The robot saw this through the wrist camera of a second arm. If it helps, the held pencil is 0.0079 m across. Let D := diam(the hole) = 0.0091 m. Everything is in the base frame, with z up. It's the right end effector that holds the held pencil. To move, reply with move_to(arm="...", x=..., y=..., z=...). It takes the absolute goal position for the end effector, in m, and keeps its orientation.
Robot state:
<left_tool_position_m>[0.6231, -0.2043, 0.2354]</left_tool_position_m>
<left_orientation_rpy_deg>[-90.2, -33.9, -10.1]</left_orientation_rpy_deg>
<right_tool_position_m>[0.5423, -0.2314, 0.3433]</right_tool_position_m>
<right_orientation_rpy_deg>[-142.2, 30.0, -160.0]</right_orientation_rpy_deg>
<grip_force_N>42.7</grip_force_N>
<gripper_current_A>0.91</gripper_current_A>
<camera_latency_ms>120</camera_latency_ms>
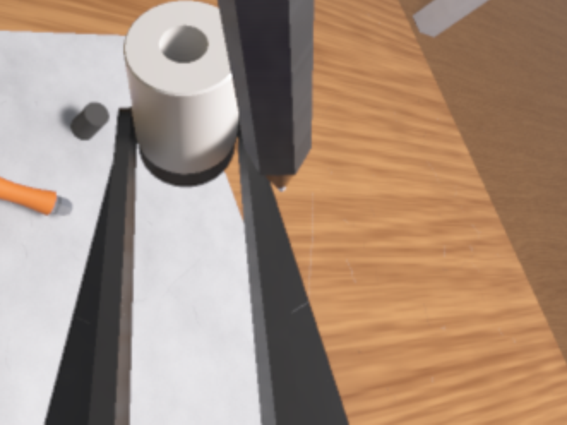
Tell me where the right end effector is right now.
[0.5423, -0.2314, 0.3433]
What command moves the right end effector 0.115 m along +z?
move_to(arm="right", x=0.5423, y=-0.2314, z=0.4583)
